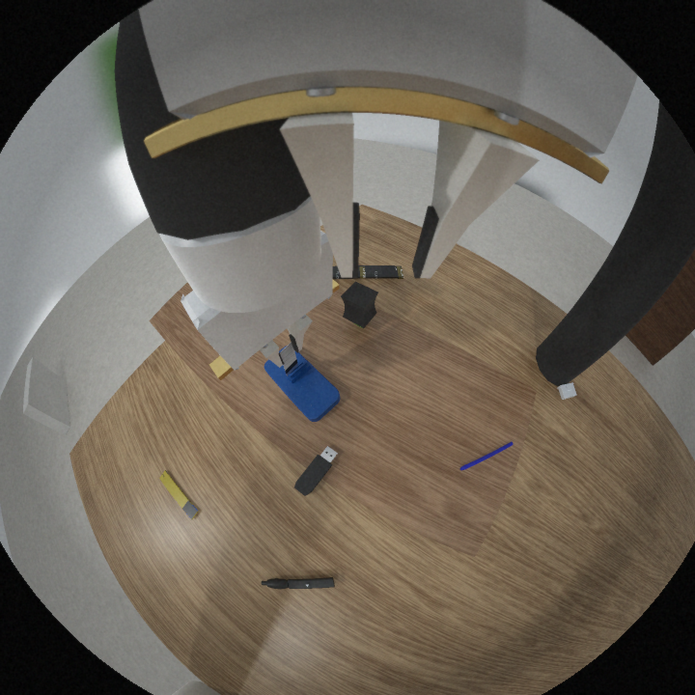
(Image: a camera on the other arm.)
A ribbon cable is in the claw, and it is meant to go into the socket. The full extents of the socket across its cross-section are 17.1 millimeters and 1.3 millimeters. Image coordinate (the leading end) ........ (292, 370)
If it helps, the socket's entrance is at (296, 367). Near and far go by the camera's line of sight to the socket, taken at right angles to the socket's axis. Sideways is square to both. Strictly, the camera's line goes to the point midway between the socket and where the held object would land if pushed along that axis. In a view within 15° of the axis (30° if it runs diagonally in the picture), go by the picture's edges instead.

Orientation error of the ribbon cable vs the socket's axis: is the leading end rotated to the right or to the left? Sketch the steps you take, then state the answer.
Leading end at (292, 370)
30 mm back along its center line: (287, 351)
If it were straight, that would be at (284, 355)
The difference has a component of 4.0 px to the right
At about 1.11 px/mm, that's 4.0 / 1.11 = 3.6 mm
Its top leans asin(3.6 / 30) = 7° that way, so its leading end points to the left
So: left

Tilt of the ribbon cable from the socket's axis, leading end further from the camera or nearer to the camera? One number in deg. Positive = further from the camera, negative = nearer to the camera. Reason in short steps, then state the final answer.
If it were straight, the ribbon cable would be seen about 30° from end-on
It's seen about 37° from end-on
Its top leans 37 - 30 = 7° further from the camera, so its leading end points nearer to the camera
So: -7

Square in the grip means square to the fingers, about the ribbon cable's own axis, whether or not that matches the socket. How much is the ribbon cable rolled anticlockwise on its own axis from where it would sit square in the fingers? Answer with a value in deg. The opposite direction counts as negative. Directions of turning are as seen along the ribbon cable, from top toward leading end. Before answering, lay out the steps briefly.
Across its leading end, its midline runs from (287, 376) to (297, 364)
Square in the fingers, that would run from (285, 375) to (299, 365)
So it's rolled about 12° anticlockwise
So: +12

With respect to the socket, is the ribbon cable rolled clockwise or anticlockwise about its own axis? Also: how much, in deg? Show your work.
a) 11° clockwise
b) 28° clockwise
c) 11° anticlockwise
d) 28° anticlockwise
Across its leading end, its midline runs from (287, 376) to (297, 364)
Matched to the socket, that would run from (285, 375) to (299, 365)
So it's rolled about 11° anticlockwise
So: c

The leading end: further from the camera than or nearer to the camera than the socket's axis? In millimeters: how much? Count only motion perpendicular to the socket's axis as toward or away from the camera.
2.5 mm nearer
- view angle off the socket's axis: 30°
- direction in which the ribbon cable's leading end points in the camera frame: [-0.01, 0.65, 0.76]
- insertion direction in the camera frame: [0.04, 0.52, 0.85]
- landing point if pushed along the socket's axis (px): (293, 371)
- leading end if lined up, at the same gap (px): (295, 366)
